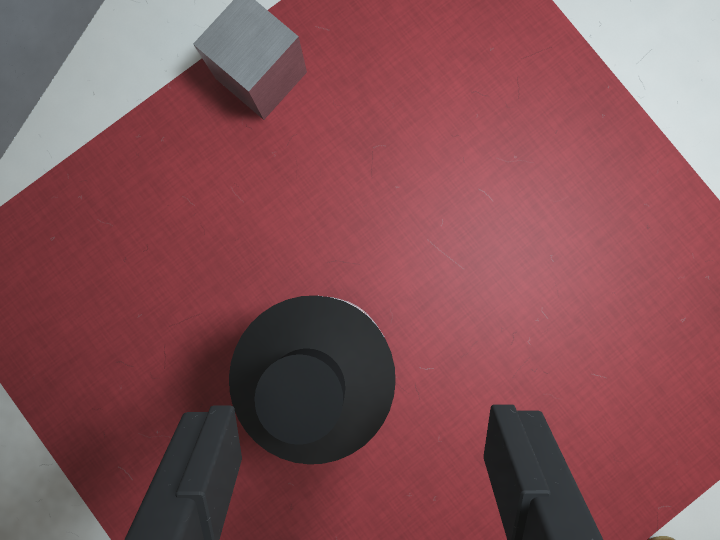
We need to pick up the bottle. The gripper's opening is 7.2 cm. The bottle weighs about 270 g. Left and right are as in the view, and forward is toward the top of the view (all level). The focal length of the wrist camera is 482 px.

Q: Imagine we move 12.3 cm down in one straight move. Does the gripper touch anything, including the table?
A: Yes
